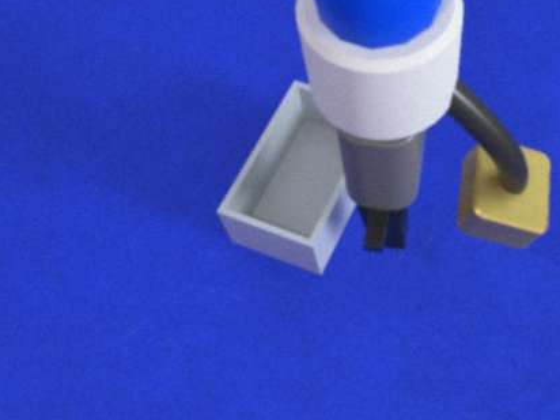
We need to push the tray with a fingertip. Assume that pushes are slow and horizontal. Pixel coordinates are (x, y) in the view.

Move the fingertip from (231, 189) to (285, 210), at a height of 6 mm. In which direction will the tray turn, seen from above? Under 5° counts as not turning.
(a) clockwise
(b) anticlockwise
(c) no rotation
b
